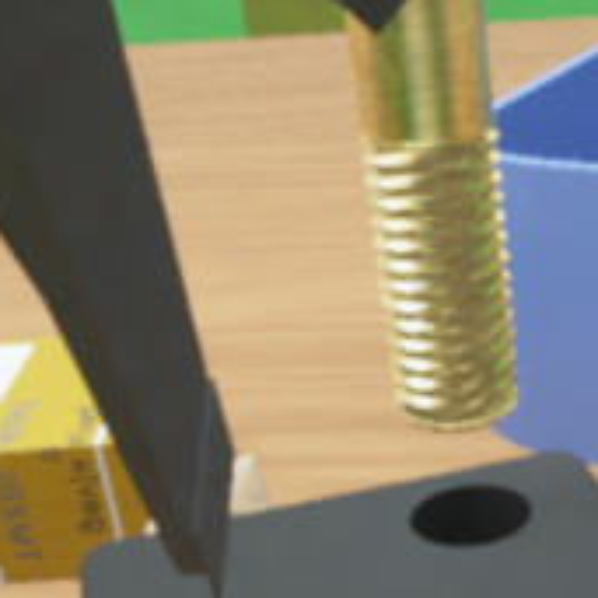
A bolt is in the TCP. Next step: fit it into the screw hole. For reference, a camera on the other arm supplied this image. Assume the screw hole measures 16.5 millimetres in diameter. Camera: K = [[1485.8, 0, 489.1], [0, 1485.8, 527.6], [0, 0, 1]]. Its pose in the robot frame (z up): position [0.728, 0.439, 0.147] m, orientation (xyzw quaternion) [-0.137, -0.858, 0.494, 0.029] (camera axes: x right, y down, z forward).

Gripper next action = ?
It's lined up and straight, so slide it straight in.
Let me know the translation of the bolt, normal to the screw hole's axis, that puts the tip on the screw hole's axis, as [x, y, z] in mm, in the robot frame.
[0.0, 0.2, 0.0]
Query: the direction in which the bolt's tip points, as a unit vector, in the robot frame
[0.00, 0.00, -1.00]
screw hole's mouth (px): (470, 514)
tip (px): (458, 406)
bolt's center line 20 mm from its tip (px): (442, 258)
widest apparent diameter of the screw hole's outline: 123 px
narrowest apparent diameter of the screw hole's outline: 62 px
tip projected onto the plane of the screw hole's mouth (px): (470, 513)
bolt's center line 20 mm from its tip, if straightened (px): (443, 258)
